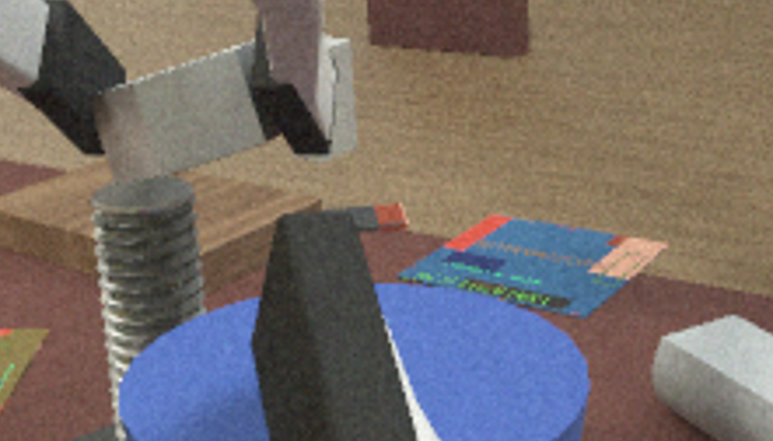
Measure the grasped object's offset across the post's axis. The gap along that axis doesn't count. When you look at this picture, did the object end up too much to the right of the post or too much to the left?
right
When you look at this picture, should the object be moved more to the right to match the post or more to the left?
left
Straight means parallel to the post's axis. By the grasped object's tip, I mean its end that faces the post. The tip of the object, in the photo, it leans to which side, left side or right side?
right
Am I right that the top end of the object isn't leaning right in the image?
Yes
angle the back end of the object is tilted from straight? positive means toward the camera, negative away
-12°
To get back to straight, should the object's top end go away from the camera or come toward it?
Toward
